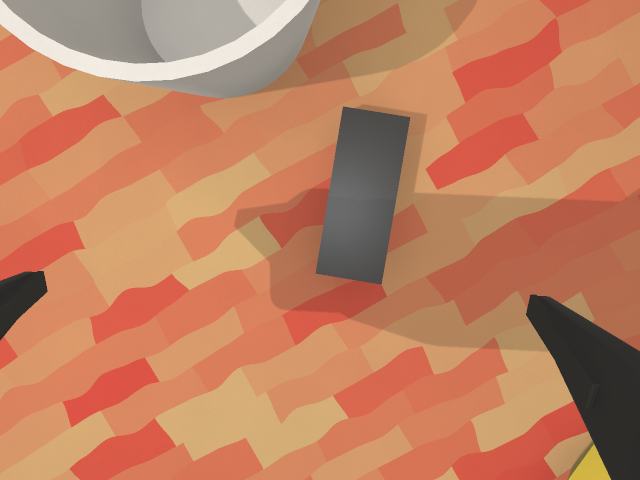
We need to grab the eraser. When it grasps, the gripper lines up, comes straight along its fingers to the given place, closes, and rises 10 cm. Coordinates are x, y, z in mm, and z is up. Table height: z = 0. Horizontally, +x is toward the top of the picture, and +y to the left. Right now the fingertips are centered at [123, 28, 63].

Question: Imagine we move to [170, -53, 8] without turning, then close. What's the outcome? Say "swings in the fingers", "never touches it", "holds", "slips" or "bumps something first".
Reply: bumps something first

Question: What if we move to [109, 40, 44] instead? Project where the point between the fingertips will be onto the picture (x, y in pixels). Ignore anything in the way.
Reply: [244, 334]

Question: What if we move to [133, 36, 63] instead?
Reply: [247, 249]

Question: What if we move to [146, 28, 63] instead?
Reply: [284, 190]

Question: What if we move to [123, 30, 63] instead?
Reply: [275, 292]
